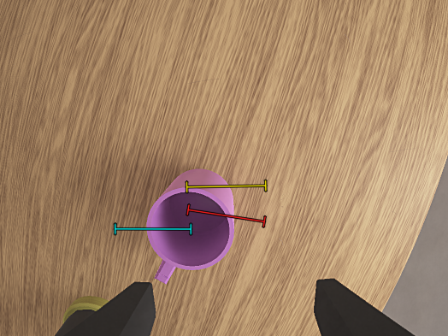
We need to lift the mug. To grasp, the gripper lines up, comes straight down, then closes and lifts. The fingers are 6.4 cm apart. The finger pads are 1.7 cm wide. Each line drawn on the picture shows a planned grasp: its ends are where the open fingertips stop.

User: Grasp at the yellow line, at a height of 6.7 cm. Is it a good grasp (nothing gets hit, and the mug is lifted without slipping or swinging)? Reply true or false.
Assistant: false
